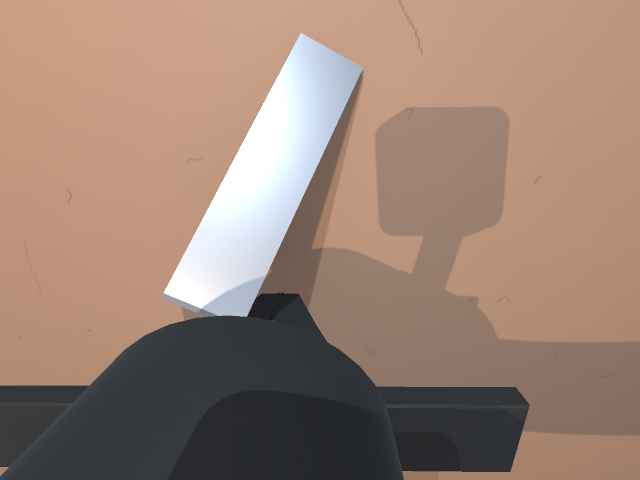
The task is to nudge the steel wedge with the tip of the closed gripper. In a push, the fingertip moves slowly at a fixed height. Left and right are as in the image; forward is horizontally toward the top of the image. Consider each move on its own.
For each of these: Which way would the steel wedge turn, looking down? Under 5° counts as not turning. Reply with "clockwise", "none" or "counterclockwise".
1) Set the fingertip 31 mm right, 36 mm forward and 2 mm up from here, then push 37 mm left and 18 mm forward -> counterclockwise
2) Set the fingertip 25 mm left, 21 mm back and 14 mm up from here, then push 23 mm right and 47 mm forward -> counterclockwise
